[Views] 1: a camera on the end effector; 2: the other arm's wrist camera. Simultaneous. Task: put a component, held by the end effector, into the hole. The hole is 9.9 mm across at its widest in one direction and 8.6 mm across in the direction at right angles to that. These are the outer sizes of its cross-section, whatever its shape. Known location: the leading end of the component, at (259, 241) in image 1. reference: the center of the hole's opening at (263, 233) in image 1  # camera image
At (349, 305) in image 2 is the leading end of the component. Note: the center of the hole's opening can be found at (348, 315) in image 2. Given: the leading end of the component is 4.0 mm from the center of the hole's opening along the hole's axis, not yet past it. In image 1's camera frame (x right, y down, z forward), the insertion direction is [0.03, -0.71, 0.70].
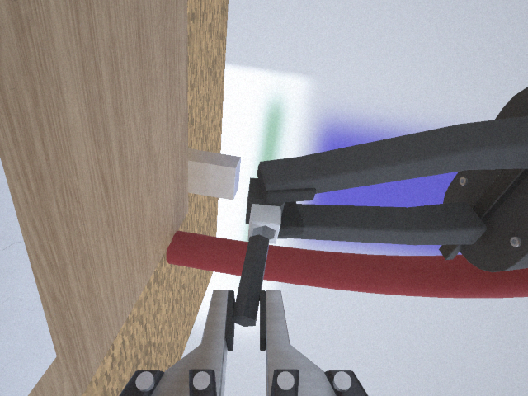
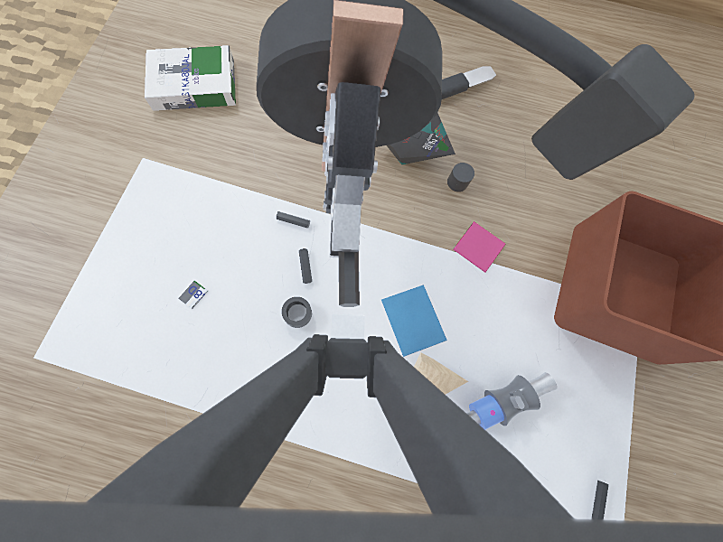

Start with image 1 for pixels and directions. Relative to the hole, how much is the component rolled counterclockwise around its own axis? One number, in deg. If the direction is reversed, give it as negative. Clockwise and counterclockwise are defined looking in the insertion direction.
6

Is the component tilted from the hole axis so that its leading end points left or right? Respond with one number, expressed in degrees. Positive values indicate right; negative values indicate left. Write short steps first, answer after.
Leading end at (259, 241)
30 mm back along its center line: (244, 317)
If it were straight, that would be at (256, 317)
The difference has a component of 11.7 px left
At about 3.14 px/mm, that's 11.7 / 3.14 = 3.7 mm
Its back end leans asin(3.7 / 30) = 7° that way, so its leading end points right
Final answer: 7

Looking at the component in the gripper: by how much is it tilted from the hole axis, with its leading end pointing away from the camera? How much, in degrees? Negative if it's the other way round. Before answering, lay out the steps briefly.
Leading end at (259, 241)
30 mm back along its center line: (244, 317)
If it were straight, that would be at (256, 317)
The difference has a component of 1.6 px away from the camera
At about 1.43 px/mm, that's 1.6 / 1.43 = 1.1 mm
Its back end leans asin(1.1 / 30) = 2° that way, so its leading end points towards the camera
Final answer: -2
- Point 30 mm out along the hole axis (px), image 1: (261, 305)
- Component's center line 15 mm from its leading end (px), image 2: (348, 269)
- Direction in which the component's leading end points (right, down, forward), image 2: [0.02, 0.96, -0.27]
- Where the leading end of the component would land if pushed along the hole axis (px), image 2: (349, 315)
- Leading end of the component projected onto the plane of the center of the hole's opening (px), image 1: (259, 232)
